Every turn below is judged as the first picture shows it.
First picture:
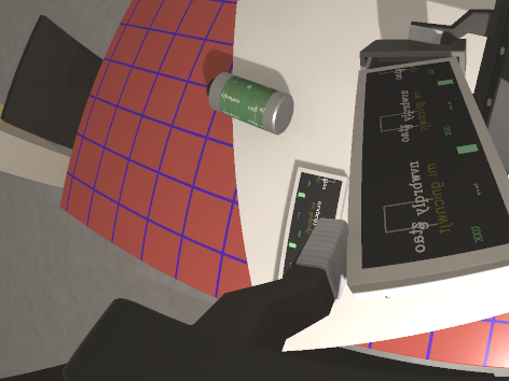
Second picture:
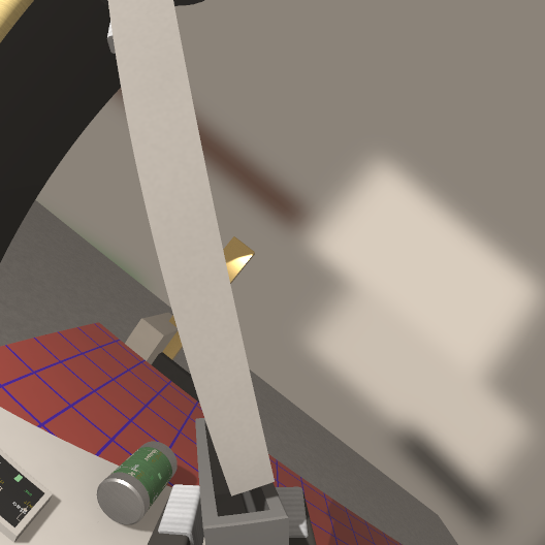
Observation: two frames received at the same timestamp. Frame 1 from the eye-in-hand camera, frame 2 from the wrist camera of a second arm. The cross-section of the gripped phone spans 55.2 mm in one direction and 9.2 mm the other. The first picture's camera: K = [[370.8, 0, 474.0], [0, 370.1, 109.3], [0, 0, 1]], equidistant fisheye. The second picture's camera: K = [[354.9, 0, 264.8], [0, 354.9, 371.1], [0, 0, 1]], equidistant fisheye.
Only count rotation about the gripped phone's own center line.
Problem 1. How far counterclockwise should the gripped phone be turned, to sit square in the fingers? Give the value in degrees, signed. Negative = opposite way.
-3
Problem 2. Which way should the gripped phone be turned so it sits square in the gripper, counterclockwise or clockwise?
Clockwise
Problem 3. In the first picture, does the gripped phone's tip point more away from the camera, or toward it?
Away
